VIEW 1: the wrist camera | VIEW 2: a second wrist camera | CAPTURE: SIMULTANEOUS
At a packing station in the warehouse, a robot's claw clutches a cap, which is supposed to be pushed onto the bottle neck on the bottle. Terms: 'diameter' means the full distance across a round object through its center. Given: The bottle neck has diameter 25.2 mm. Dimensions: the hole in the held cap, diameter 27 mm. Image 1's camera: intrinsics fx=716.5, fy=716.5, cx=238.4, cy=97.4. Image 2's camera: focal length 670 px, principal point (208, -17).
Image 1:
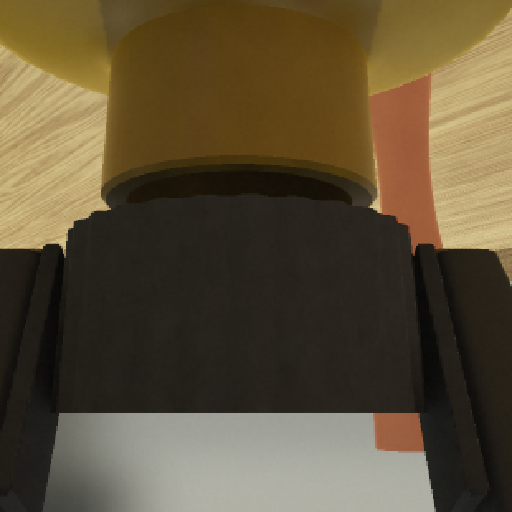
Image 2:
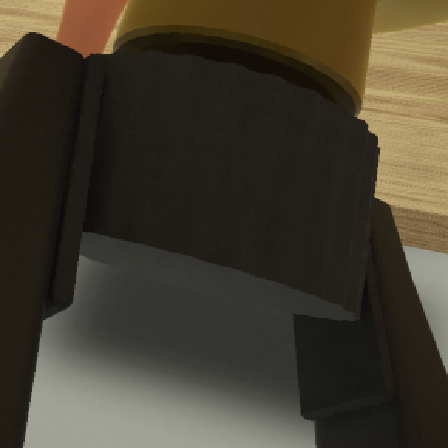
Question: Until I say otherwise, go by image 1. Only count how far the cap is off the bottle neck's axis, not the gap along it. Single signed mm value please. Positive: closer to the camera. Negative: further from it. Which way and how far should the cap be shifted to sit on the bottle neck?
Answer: 0.8
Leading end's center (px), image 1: (238, 240)
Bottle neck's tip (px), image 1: (238, 205)
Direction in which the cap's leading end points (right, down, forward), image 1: [0.00, -0.92, 0.40]
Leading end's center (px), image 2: (220, 119)
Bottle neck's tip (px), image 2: (232, 89)
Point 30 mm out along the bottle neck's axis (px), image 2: (148, 443)
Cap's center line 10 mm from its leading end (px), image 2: (195, 223)
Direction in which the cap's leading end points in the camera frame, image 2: [0.24, -0.85, 0.47]
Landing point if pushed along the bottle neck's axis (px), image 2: (227, 90)
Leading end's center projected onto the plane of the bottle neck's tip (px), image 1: (238, 207)
